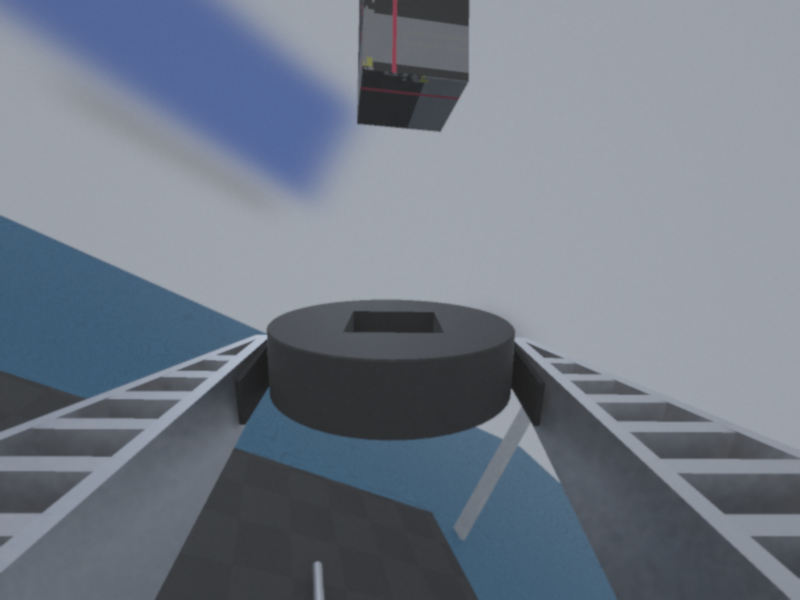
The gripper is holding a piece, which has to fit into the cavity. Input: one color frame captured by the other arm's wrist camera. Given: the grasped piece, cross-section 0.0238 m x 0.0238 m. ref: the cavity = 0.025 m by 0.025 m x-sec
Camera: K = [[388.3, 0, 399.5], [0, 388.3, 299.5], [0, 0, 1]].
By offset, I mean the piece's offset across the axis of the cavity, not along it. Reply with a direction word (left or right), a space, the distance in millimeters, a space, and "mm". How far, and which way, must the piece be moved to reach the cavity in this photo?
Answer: left 2.7 mm
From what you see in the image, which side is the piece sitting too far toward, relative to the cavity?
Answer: The right
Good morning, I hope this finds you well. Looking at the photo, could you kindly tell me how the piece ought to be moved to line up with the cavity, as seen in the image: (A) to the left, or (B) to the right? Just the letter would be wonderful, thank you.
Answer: A
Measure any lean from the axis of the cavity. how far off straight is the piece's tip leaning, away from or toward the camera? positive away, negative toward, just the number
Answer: -13°
